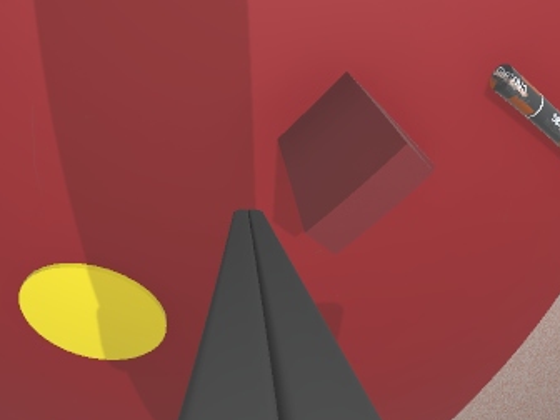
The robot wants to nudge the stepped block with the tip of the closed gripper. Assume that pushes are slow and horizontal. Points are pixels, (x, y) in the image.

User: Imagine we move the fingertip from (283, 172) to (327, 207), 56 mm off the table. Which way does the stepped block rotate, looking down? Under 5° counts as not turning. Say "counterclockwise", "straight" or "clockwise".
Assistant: counterclockwise
